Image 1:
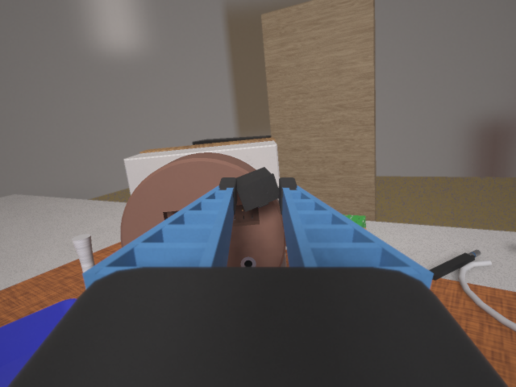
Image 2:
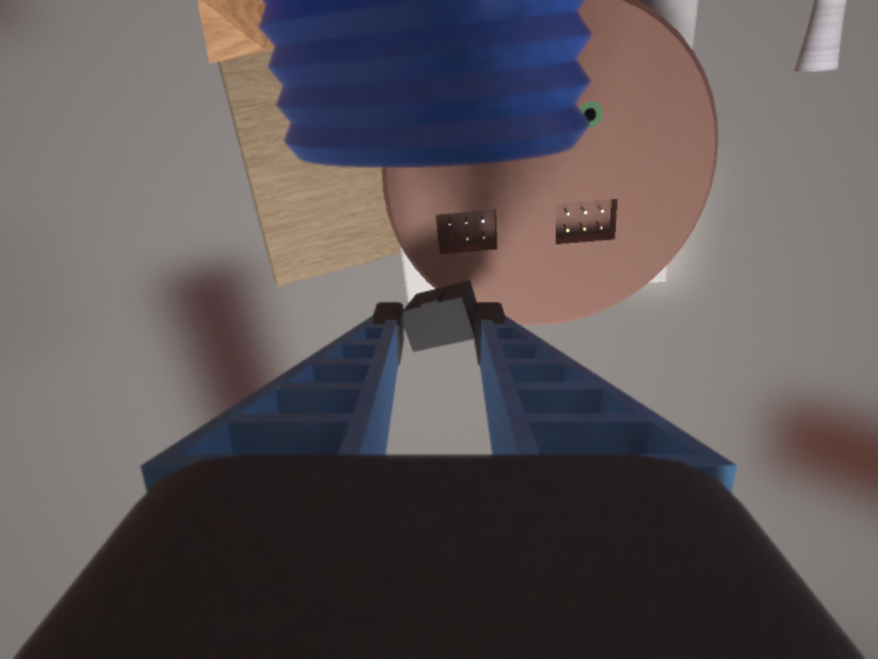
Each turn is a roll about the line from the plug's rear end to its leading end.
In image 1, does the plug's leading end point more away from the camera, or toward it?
Away
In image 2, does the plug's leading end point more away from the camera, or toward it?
Away
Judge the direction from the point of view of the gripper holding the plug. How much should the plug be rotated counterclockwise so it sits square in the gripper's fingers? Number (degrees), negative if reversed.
-18
